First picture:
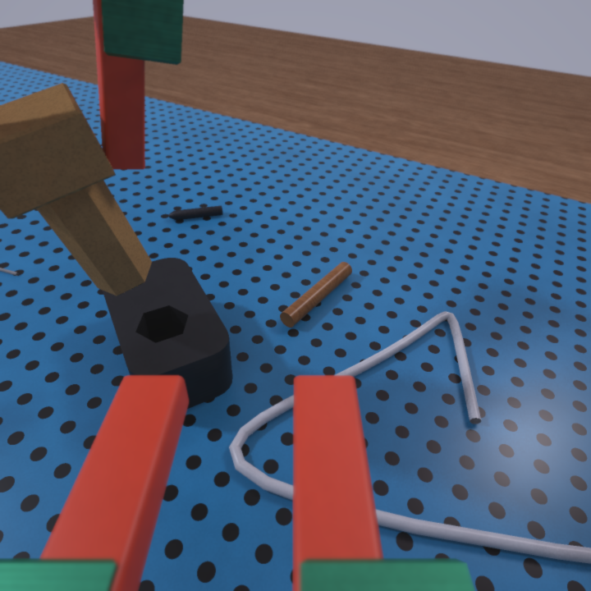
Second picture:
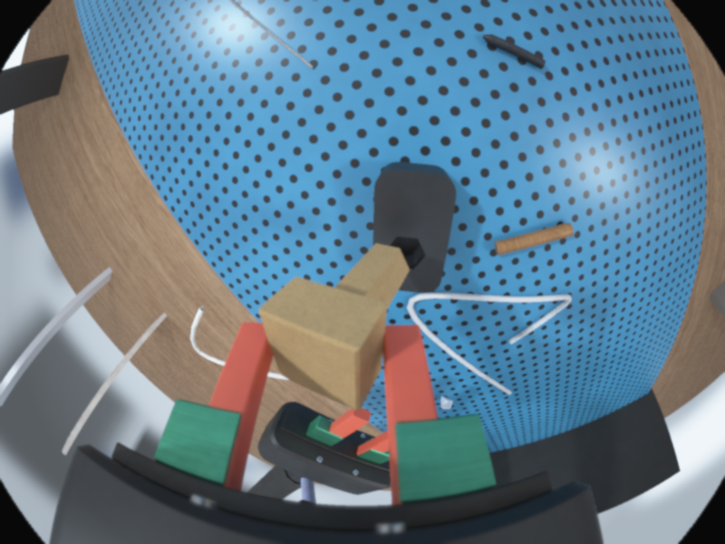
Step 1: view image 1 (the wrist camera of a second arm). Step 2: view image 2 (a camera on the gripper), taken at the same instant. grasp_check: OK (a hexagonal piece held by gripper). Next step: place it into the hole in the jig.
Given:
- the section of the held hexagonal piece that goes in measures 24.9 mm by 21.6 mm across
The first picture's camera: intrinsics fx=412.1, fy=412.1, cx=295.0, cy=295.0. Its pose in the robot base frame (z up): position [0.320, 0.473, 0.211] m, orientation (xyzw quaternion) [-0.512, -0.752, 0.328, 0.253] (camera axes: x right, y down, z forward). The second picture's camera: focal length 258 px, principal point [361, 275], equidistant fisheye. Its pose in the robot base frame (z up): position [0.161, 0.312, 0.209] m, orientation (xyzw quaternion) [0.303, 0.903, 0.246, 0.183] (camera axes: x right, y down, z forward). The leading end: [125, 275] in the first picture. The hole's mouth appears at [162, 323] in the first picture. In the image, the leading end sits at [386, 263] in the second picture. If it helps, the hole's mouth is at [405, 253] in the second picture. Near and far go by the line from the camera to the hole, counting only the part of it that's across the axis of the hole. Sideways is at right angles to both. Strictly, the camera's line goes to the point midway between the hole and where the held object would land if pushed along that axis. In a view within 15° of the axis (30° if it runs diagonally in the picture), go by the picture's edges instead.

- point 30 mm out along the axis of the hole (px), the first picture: [151, 273]
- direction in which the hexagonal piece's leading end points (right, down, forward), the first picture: [0.18, 0.67, 0.72]
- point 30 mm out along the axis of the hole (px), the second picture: [403, 281]
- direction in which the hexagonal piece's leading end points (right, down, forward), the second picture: [0.42, -0.50, 0.76]
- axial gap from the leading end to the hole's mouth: 26.7 mm
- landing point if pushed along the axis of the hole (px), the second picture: [391, 241]
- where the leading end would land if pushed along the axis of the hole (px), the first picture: [138, 319]

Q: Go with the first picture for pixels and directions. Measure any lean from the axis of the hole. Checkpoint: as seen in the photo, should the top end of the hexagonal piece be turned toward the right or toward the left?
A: right

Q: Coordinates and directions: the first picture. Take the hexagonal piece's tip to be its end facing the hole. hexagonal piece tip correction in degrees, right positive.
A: -14

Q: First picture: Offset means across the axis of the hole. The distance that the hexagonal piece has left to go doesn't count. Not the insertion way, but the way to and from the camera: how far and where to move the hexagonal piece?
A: 6.5 mm closer to the camera

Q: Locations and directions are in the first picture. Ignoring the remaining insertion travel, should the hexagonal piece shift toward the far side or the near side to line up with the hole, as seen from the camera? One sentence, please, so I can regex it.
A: It should shift toward the near side.

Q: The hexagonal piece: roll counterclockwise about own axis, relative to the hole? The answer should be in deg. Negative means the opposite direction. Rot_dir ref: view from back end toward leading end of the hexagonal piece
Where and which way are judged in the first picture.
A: 0

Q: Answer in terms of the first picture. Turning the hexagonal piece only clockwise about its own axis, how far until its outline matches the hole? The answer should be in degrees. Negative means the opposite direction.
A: 0

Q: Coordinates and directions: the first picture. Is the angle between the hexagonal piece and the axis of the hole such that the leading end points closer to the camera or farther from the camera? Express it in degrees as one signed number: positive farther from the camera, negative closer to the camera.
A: 0

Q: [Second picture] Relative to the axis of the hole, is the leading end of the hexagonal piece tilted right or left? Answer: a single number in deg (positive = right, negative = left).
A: +14

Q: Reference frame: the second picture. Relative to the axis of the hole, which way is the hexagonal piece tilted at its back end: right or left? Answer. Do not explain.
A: left

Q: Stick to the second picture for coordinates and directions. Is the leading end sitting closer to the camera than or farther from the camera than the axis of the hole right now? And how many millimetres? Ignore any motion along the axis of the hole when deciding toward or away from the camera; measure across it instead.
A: 7.0 mm closer
